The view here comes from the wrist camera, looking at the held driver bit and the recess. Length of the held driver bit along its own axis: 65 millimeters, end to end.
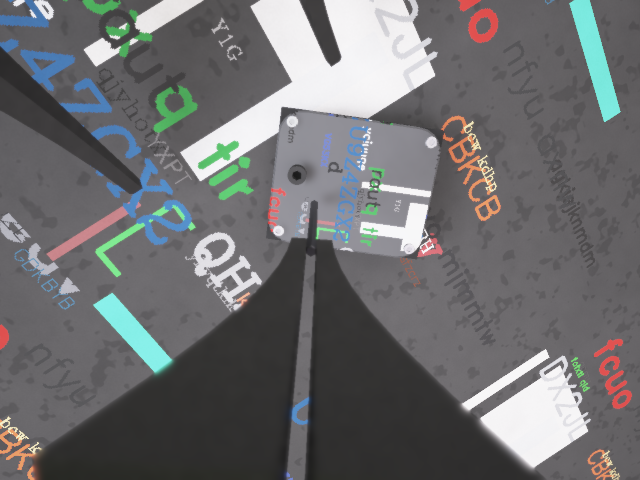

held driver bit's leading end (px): (314, 203)
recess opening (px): (296, 175)
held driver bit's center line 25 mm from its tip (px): (313, 218)
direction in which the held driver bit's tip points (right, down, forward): [0.00, -0.29, 0.96]
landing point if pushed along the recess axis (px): (314, 203)
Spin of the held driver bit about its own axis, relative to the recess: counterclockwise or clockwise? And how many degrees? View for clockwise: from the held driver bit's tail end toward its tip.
Unclear from this view: somewhere between 4° clockwise and 24° counterclockwise. I'd look again from closer, or from another side.
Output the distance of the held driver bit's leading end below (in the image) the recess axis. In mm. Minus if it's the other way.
12.1
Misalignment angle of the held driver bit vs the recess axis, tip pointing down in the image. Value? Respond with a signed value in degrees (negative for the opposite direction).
0
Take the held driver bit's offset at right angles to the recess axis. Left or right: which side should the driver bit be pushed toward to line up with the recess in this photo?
left
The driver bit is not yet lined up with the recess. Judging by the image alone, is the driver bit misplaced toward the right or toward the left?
Toward the right
